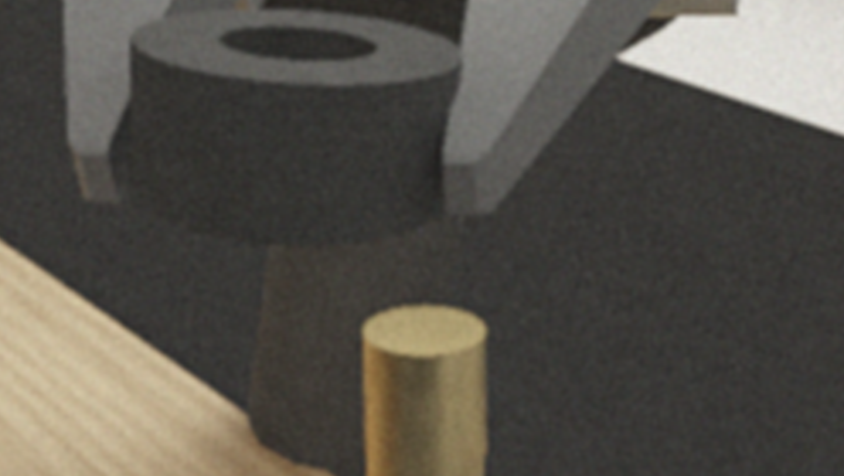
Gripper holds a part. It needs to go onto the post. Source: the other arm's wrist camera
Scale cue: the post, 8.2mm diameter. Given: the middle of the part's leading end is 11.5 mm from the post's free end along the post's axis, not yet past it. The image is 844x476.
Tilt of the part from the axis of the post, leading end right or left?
left
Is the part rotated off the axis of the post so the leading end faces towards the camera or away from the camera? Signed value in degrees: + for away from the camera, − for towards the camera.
+1
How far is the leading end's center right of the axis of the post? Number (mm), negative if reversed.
-8.3
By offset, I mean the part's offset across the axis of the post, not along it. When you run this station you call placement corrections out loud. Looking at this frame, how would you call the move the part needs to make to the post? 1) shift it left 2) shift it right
2
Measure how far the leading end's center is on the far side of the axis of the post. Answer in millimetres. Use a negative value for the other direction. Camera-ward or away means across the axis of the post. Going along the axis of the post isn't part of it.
-4.6
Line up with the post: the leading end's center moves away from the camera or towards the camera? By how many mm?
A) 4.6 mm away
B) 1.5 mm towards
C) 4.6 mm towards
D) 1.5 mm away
A
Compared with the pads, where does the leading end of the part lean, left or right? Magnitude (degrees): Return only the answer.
left, 6 degrees
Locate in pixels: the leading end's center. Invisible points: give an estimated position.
(290, 191)
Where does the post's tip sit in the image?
(424, 329)
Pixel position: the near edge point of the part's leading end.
(283, 247)
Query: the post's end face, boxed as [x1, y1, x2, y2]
[363, 306, 484, 354]
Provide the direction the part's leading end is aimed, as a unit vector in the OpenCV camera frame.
[-0.06, 0.92, 0.38]
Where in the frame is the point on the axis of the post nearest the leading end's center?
(422, 166)
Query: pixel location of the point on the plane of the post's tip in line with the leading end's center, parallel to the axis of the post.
(298, 361)
